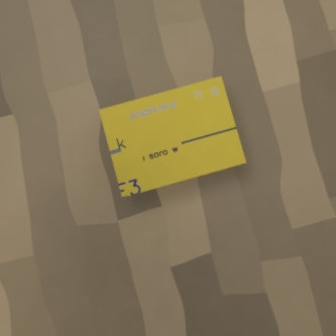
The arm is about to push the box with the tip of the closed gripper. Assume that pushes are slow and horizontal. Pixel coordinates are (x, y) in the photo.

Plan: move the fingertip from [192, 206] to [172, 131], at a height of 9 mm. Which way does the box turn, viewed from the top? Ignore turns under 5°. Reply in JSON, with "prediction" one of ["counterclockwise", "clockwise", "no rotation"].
{"prediction": "no rotation"}
